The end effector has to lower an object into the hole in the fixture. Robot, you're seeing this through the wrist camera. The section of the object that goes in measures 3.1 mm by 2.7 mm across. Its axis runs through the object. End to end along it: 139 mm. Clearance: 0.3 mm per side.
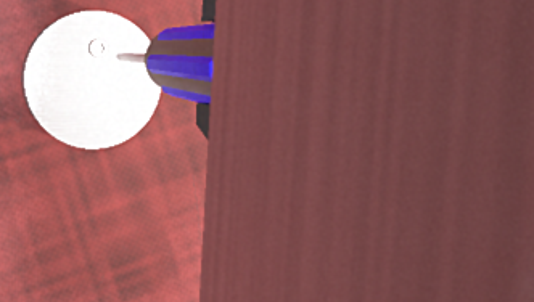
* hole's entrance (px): (99, 48)
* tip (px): (119, 56)
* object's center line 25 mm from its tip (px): (133, 57)
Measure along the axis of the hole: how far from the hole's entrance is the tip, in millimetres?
Hard to tell when looking along the axis: roughly 3 to 32 mm. A look from the side would settle it.
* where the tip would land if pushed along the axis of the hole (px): (109, 56)
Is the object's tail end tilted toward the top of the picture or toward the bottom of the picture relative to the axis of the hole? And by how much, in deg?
0 degrees
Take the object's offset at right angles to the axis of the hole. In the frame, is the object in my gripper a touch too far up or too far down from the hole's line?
down
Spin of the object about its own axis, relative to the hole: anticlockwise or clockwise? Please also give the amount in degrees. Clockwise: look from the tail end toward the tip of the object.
Unclear from this view: somewhere between 41 degrees clockwise and 4 degrees anticlockwise. I'd look again from closer, or from another side.
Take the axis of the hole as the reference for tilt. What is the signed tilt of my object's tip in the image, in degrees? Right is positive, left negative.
2°
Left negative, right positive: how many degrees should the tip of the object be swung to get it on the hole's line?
-2°
